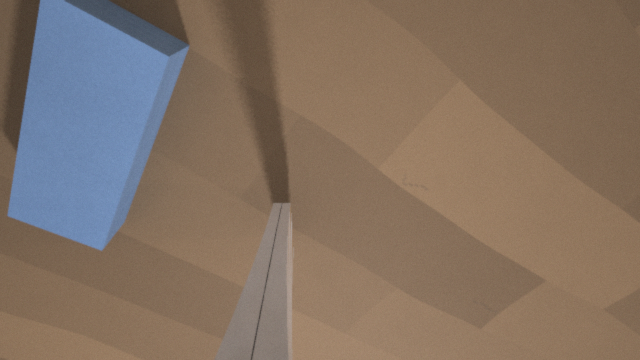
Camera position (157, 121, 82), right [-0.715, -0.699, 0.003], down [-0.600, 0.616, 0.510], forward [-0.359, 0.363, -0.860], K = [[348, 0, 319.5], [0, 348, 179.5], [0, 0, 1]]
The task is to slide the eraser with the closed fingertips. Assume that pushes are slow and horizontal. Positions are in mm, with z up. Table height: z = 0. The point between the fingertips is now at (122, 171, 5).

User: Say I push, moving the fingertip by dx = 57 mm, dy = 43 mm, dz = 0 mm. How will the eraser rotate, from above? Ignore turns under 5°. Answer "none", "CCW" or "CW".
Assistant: CW

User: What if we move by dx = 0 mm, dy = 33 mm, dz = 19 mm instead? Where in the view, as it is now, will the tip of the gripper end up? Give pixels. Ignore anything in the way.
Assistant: (195, 341)
